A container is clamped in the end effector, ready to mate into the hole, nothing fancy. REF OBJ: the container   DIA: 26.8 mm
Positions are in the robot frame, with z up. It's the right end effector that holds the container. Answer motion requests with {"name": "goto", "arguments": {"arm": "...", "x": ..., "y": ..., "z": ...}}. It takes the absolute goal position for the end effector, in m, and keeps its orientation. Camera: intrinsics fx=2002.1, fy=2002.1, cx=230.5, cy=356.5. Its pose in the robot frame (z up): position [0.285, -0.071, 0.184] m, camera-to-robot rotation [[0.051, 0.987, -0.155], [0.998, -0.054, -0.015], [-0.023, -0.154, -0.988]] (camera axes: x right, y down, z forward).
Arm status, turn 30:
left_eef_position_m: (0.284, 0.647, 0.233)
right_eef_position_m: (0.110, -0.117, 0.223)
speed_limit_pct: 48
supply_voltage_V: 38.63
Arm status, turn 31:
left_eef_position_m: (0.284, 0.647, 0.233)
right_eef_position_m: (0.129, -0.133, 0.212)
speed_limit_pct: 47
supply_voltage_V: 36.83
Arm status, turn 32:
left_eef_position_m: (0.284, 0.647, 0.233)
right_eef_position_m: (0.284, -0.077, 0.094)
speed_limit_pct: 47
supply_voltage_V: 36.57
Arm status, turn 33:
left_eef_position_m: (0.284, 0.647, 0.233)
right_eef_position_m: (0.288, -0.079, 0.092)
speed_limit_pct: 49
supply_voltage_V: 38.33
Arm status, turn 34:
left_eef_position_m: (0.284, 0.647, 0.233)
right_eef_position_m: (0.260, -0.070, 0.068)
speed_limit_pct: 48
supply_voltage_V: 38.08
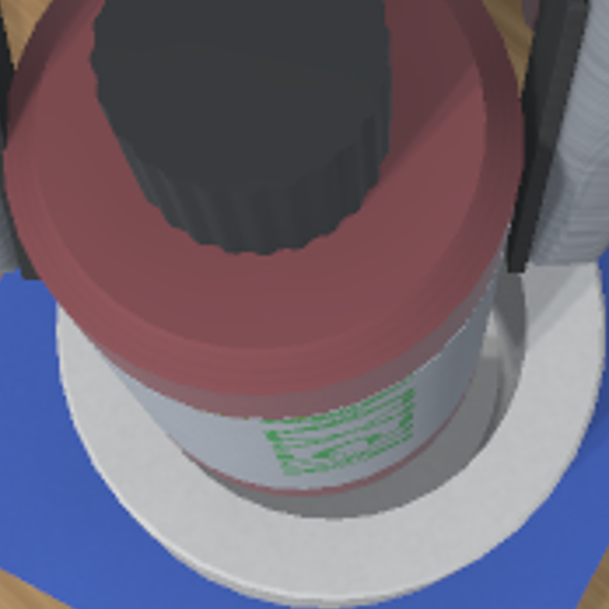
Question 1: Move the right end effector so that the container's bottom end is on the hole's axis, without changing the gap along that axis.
{"name": "goto", "arguments": {"arm": "right", "x": 0.260, "y": -0.068, "z": 0.068}}
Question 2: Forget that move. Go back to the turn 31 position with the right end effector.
{"name": "goto", "arguments": {"arm": "right", "x": 0.129, "y": -0.133, "z": 0.212}}
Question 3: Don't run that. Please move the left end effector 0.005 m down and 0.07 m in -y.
{"name": "goto", "arguments": {"arm": "left", "x": 0.284, "y": 0.577, "z": 0.228}}
